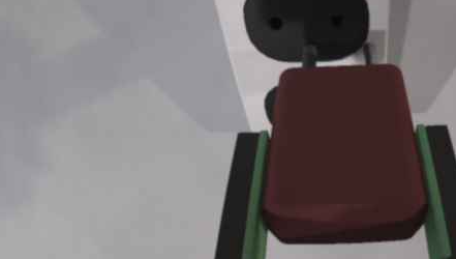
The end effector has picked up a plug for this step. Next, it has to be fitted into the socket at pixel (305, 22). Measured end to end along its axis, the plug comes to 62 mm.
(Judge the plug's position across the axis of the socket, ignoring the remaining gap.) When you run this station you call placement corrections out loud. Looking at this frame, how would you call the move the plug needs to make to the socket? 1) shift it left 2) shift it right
1

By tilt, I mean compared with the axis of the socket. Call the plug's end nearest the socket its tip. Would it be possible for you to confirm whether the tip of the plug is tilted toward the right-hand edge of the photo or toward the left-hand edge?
It is tilted toward the left-hand edge.

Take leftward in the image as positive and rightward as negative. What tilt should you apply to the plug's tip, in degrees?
-2°

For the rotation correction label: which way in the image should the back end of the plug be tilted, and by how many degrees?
Left, 2°

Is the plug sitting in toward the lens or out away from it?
out
